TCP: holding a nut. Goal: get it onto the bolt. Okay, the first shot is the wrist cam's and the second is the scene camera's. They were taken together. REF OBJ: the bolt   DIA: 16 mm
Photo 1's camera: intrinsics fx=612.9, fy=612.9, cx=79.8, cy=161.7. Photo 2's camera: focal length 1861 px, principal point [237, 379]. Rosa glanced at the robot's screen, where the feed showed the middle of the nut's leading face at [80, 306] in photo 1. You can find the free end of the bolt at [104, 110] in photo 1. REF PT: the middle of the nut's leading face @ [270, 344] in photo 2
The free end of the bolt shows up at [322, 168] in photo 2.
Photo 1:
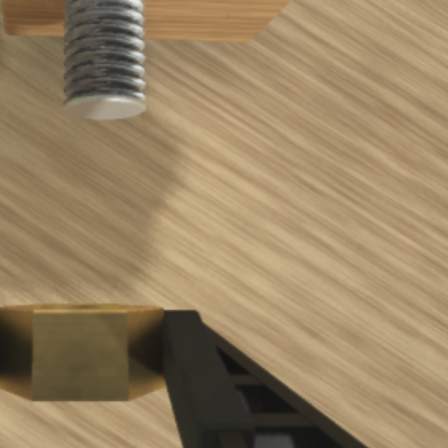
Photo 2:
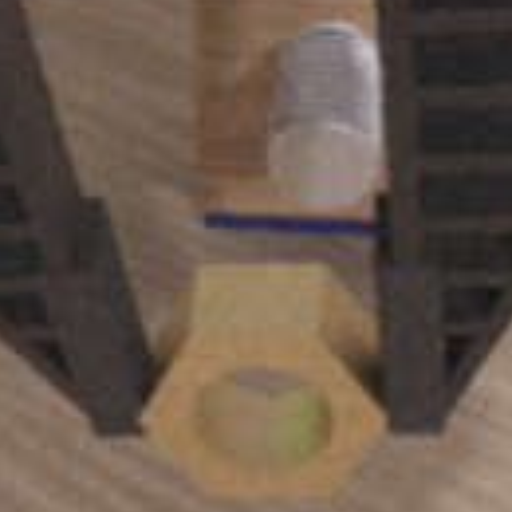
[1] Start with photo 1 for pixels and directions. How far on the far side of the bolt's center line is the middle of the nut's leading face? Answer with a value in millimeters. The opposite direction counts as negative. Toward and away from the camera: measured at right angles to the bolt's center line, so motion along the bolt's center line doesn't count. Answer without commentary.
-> -0.5
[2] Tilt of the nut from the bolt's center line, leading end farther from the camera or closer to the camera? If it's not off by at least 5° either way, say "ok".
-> ok
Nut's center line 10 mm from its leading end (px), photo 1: [80, 365]
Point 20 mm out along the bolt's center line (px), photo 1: [105, 217]
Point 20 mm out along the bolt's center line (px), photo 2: [314, 263]
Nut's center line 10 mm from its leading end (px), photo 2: [264, 399]
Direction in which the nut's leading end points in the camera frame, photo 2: [0.08, -0.67, 0.74]
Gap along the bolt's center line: 35.9 mm
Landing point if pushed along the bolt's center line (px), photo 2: [288, 167]
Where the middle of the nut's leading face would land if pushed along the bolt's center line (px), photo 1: [80, 110]
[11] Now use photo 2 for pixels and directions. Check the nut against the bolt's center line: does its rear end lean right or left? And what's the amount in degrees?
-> 0°
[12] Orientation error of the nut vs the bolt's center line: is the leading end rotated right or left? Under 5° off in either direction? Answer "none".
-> none
